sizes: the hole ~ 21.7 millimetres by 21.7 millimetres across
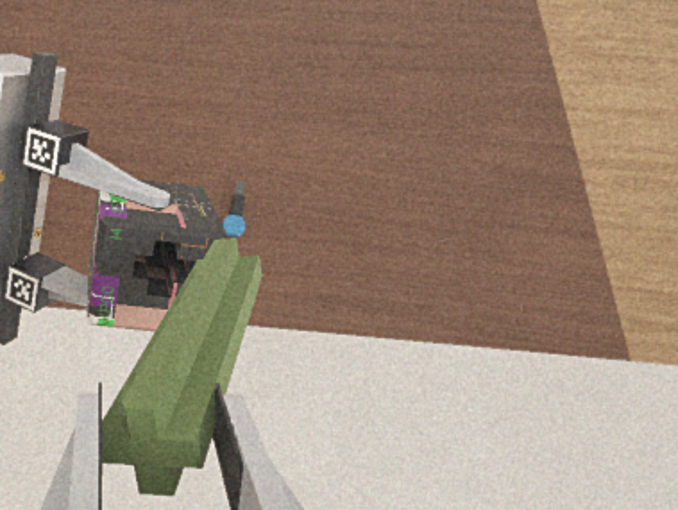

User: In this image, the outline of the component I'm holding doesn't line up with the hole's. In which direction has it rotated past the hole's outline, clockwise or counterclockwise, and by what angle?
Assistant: Counterclockwise, 18°.
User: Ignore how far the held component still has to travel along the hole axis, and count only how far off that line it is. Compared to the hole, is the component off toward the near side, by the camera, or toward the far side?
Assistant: Toward the near side, 7.8 mm.
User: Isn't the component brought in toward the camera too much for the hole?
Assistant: Yes
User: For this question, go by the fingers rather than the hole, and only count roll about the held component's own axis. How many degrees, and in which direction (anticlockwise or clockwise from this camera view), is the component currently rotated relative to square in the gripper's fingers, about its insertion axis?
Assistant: 12°, anticlockwise
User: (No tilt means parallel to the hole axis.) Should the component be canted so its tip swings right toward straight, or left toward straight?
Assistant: Left
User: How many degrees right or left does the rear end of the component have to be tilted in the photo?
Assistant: 17° right.
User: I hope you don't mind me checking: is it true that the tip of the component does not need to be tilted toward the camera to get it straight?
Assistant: No
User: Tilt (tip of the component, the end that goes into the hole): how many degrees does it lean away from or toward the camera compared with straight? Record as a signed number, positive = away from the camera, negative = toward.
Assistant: 9°
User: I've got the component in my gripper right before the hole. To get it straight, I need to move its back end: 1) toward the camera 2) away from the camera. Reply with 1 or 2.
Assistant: 2
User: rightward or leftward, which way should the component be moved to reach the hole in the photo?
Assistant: leftward
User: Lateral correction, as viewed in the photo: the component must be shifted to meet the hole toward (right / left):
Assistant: Left
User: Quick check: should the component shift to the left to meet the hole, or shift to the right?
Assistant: It should shift to the left.
